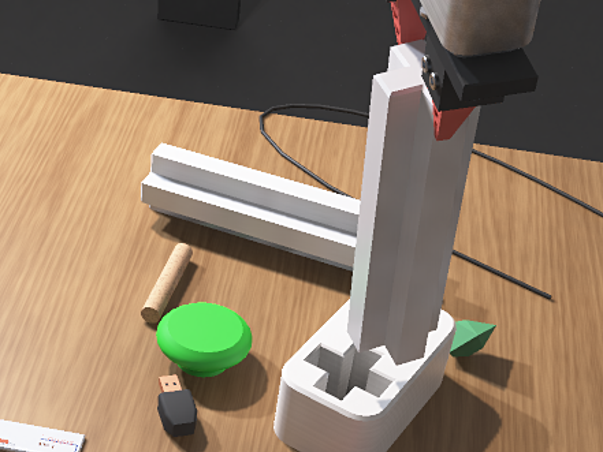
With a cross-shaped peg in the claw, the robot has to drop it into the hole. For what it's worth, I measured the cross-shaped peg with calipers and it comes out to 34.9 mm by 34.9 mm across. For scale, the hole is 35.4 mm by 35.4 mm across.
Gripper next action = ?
Swing the cross-shaped peg's back end 3° right and 11° to the far side, pivoting on its tip. Roll it 36° counterclockwise, as seen from its back end. Move the cross-shaped peg 14 mm left and 4 mm to the near side. Then guide it straight in.
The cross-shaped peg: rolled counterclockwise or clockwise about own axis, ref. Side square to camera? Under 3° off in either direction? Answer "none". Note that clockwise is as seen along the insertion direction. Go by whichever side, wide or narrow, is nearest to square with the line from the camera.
Counterclockwise
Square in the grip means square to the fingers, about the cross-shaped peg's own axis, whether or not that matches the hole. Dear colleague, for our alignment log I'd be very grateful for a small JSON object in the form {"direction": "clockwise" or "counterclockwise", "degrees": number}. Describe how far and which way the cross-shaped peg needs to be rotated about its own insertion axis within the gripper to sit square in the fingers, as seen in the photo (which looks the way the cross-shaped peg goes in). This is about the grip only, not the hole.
{"direction": "clockwise", "degrees": 9}
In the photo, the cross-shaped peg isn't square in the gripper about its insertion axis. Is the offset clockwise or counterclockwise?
Counterclockwise
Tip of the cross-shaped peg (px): (391, 332)
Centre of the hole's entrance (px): (349, 369)
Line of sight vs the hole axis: 48°
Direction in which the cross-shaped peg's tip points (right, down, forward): [0.04, 0.63, 0.78]
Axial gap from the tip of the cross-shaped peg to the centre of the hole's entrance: 22 mm
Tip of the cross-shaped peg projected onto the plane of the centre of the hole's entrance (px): (382, 370)
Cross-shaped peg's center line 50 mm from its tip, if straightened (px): (414, 235)
